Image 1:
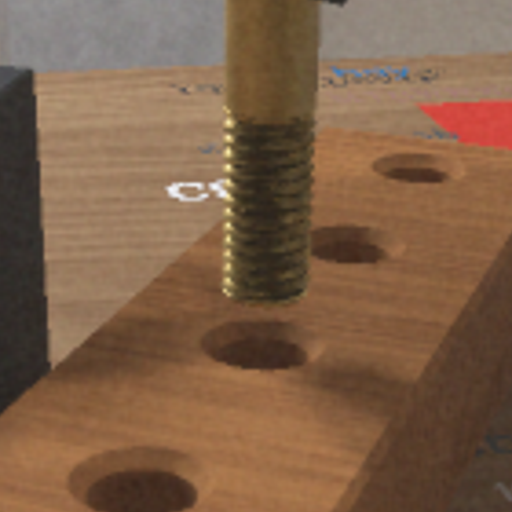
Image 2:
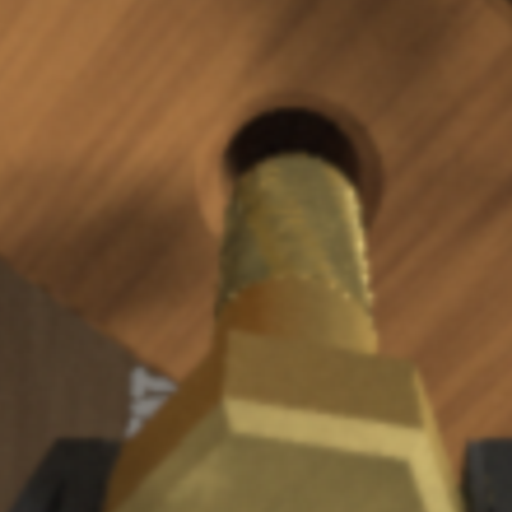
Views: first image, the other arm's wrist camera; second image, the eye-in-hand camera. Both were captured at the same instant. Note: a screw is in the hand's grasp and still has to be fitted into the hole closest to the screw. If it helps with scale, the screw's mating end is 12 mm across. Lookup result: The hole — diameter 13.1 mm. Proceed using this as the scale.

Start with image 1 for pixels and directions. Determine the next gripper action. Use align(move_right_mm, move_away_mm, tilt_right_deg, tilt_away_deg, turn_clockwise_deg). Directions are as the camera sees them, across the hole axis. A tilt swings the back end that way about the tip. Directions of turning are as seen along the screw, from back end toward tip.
align(-0.2, -0.4, 0, 0, 0)
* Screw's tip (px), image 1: [265, 292]
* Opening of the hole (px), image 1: [262, 344]
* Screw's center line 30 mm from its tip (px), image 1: [271, 64]
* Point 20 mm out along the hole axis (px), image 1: [266, 201]
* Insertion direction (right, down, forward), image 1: [-0.02, 0.84, 0.54]
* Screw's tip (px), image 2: [292, 218]
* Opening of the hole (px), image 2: [290, 184]
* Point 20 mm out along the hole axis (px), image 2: [289, 276]
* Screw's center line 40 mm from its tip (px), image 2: [292, 465]
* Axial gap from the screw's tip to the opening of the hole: 7 mm
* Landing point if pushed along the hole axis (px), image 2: [292, 188]
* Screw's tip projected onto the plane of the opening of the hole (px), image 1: [264, 343]
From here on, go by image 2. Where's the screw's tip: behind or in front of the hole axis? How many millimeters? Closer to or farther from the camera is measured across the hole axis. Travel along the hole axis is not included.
0 mm
